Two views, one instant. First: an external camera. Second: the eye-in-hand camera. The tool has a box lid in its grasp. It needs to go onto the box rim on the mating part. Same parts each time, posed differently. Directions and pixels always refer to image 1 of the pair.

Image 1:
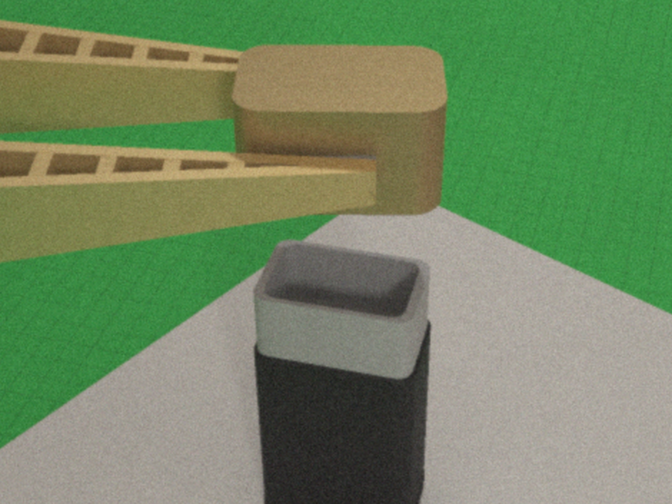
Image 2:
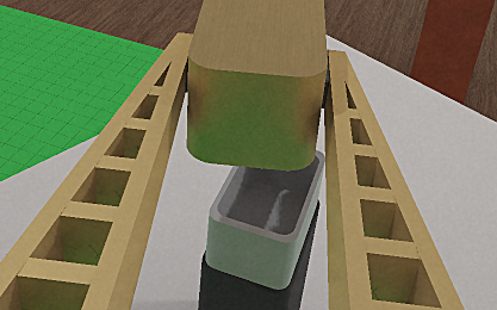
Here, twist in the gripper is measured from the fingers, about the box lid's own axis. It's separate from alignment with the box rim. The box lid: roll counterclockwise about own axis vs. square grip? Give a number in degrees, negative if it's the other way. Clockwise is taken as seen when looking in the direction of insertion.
0

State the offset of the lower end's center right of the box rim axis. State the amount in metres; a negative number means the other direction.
-0.0003

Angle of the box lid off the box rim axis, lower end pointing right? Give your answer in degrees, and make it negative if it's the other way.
-1

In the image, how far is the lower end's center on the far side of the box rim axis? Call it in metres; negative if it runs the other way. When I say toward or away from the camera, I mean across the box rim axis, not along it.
0.0066

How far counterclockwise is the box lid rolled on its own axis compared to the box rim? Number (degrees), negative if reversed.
14

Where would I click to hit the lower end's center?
(340, 178)

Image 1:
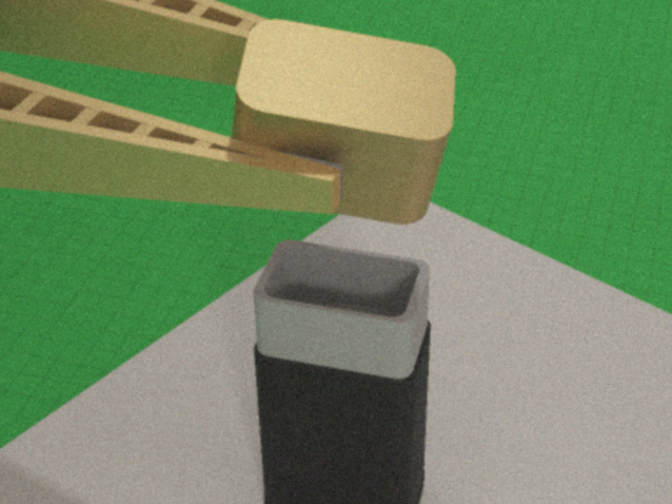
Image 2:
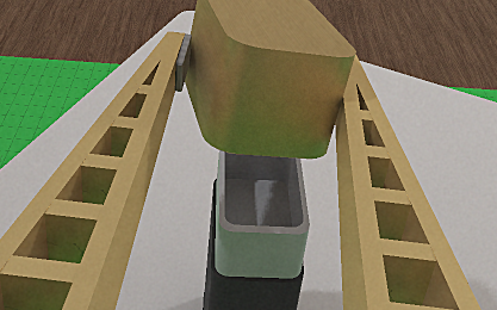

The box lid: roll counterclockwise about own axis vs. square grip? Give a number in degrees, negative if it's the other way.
17

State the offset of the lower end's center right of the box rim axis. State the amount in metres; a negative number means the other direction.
-0.0021

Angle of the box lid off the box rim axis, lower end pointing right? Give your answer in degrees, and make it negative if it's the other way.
-9

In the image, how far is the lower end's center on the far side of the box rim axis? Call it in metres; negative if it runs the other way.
0.0067

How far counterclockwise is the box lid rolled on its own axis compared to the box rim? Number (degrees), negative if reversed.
10

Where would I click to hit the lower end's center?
(331, 164)

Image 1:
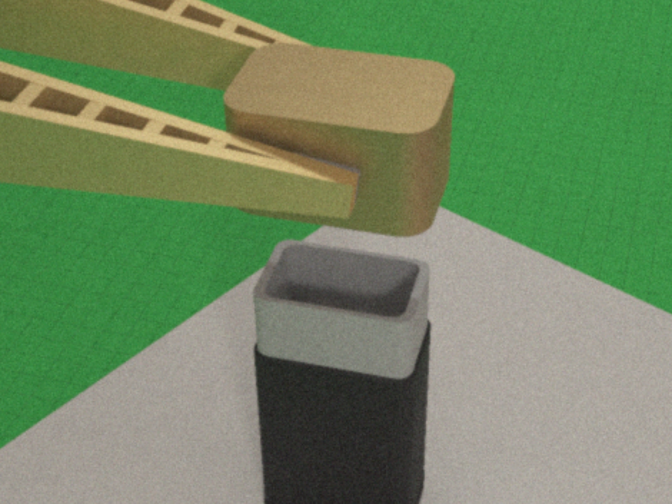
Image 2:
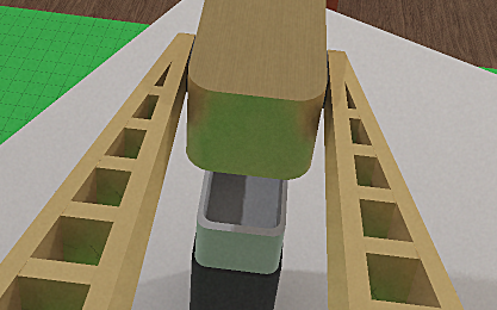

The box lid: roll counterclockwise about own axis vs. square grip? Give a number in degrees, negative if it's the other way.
0

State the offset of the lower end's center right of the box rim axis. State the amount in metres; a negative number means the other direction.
0.0000

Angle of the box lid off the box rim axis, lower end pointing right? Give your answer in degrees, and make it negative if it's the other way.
0

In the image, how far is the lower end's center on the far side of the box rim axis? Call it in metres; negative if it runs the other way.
0.0000

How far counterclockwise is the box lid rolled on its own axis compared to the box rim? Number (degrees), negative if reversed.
0

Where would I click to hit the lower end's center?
(341, 187)
